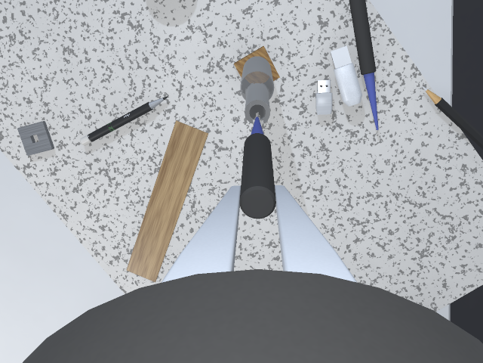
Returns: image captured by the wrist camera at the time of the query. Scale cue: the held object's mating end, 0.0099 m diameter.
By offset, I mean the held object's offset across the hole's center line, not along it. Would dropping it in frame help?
No
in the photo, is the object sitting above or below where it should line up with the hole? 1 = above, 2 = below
2
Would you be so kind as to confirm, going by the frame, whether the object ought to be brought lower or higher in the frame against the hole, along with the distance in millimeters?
Higher, 2.6 mm
